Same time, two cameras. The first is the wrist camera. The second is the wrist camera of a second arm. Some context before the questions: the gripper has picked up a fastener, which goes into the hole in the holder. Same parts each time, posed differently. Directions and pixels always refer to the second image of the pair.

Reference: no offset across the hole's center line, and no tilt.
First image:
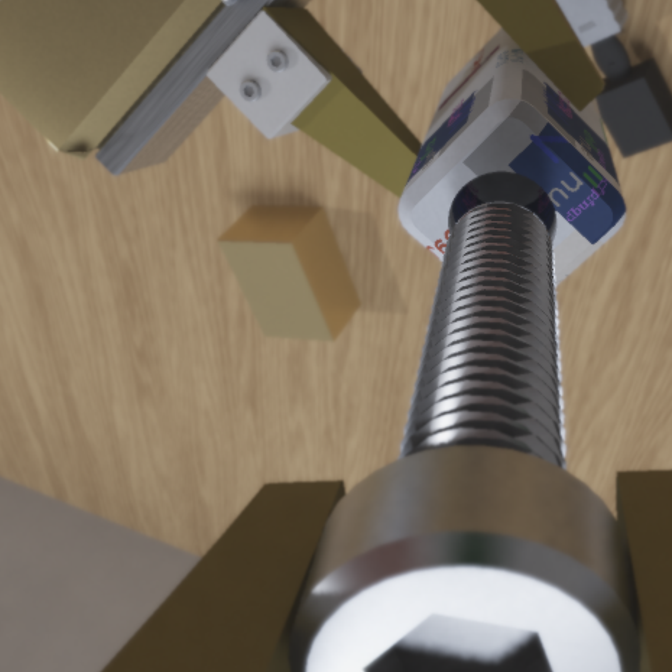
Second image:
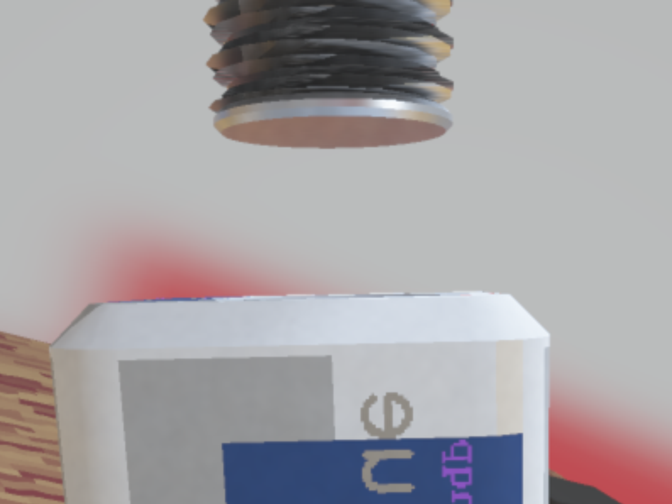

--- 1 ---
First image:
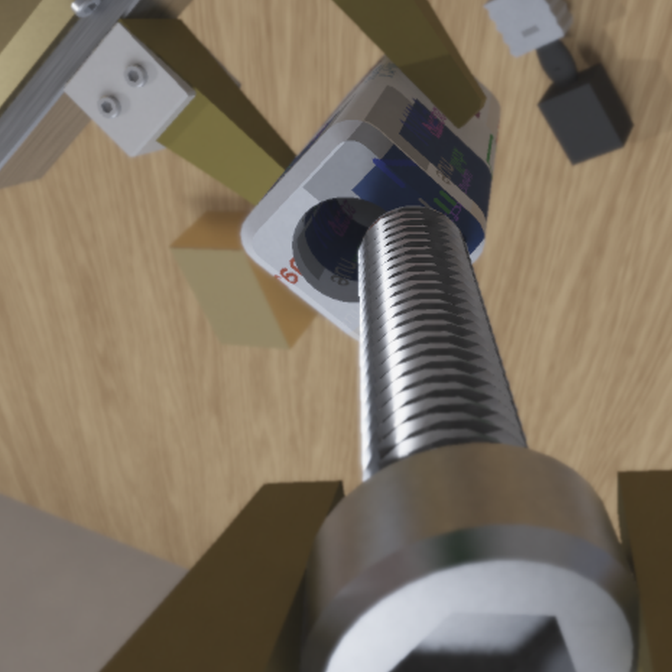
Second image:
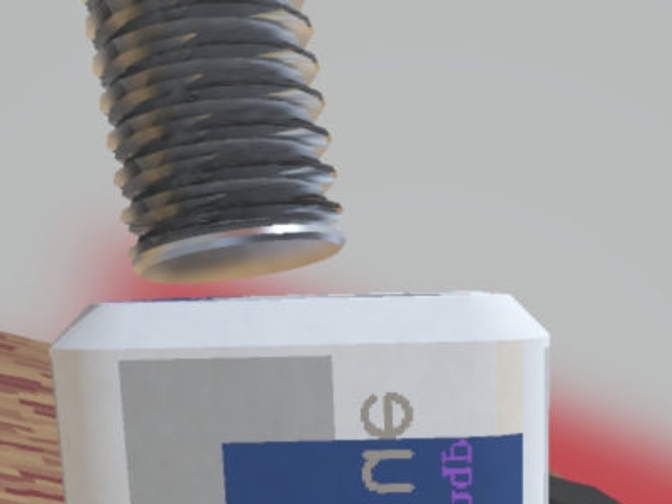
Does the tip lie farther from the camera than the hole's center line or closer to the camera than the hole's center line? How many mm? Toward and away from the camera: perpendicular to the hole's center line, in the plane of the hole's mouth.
7.0 mm farther
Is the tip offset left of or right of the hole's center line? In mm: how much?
6.7 mm left
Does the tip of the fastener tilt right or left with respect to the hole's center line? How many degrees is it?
7° right
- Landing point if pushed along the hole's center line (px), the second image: (244, 297)

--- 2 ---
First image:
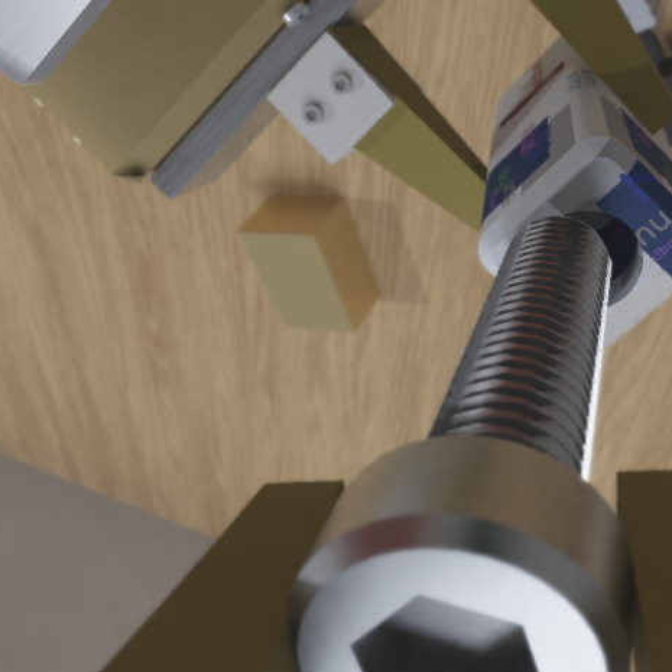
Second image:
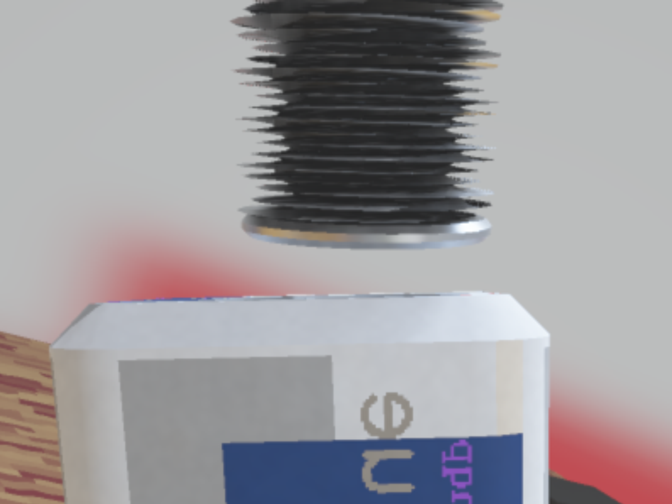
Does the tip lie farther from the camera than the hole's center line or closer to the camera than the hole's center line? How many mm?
4.4 mm closer
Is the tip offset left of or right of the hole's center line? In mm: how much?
1.8 mm right
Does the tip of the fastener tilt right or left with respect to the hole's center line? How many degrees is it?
2° left
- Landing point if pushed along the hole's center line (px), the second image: (369, 296)

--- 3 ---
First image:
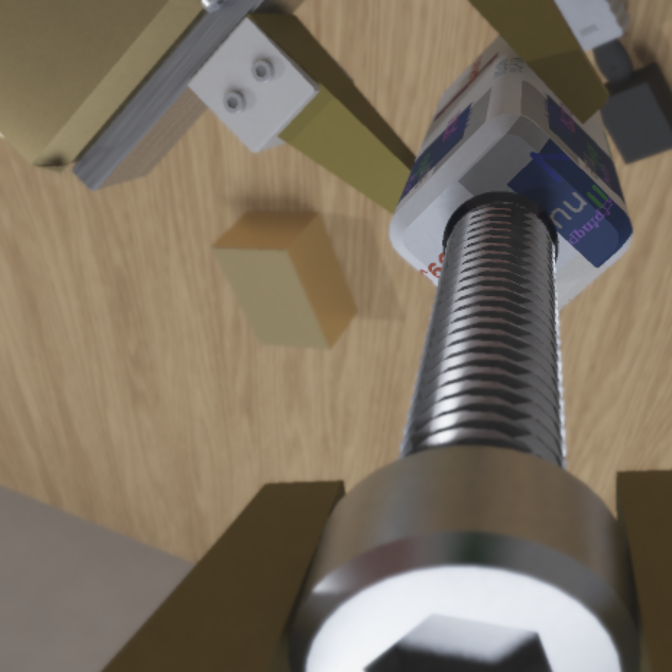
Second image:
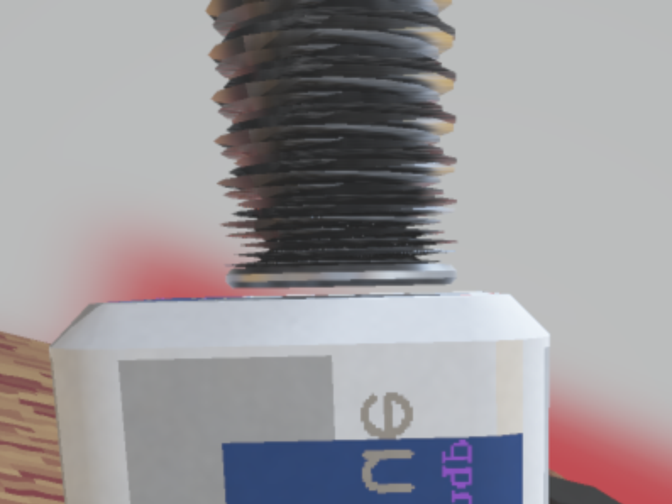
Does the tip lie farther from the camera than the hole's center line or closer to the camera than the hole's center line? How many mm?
0.2 mm farther
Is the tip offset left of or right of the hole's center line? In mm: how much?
0.2 mm right
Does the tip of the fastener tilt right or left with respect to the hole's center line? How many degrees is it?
0°
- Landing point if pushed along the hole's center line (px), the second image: (343, 296)

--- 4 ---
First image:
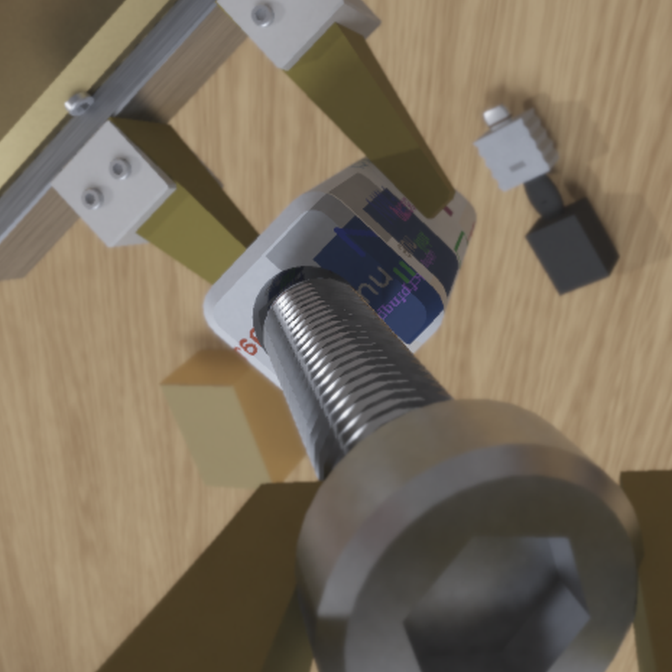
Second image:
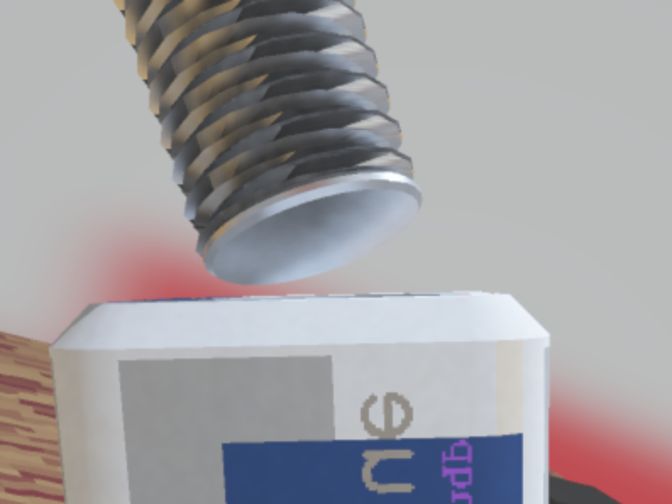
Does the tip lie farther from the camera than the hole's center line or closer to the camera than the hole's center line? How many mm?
1.5 mm farther
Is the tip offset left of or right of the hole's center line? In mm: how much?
1.4 mm left
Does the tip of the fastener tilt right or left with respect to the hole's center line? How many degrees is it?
16° right
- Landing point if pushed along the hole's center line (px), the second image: (319, 296)
